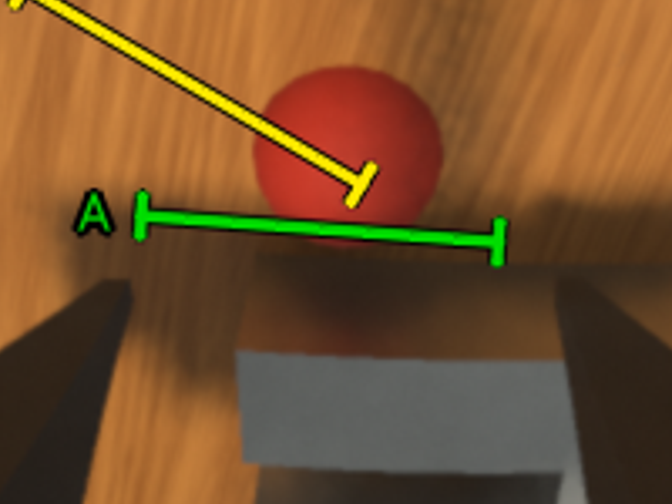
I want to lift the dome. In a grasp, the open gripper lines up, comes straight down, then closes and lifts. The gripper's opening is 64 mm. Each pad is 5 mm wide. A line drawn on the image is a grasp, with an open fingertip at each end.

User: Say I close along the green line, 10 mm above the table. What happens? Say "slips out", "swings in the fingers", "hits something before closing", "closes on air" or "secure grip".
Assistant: slips out
